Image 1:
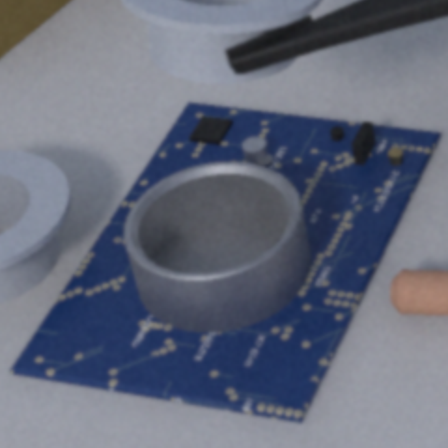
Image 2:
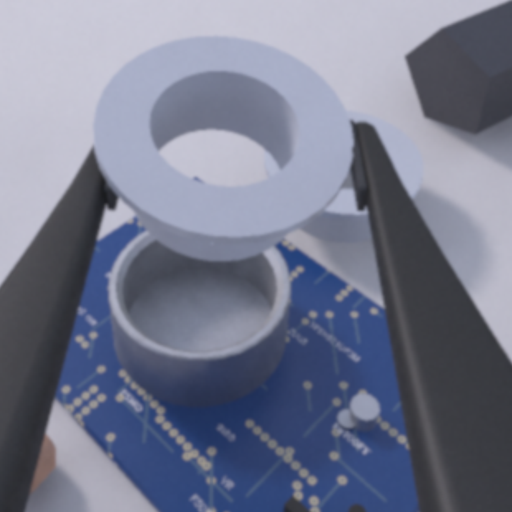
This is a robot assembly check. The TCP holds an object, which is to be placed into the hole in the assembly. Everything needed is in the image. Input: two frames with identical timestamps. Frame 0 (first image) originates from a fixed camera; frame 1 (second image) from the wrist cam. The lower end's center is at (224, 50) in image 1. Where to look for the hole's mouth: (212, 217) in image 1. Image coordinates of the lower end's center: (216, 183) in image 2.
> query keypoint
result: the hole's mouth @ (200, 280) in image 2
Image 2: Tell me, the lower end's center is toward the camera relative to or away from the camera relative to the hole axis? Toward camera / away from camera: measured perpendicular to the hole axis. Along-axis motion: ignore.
toward
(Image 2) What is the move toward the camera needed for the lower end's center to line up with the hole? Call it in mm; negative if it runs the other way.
-12
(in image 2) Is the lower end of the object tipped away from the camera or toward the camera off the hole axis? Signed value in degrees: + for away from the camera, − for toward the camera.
11
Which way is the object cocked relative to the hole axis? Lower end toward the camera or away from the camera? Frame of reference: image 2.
away
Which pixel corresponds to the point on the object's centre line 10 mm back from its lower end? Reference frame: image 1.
(223, 7)
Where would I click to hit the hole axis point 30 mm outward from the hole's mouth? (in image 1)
(188, 111)
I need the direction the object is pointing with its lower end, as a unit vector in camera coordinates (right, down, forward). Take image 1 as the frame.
[-0.05, 0.88, 0.48]
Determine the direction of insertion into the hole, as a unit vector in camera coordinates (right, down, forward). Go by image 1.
[0.08, 0.78, 0.62]
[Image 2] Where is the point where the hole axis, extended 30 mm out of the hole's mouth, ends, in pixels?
(198, 177)
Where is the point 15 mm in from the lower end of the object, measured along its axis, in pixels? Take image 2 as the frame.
(224, 128)
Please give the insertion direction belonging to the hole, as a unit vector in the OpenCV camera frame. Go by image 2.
[-0.01, 0.83, 0.56]
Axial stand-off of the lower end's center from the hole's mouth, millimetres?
39 mm
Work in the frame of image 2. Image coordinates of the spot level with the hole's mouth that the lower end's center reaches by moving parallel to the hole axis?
(215, 324)
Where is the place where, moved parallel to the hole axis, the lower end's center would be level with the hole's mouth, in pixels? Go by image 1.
(254, 190)
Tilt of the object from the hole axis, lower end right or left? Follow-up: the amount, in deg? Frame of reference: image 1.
left, 9°
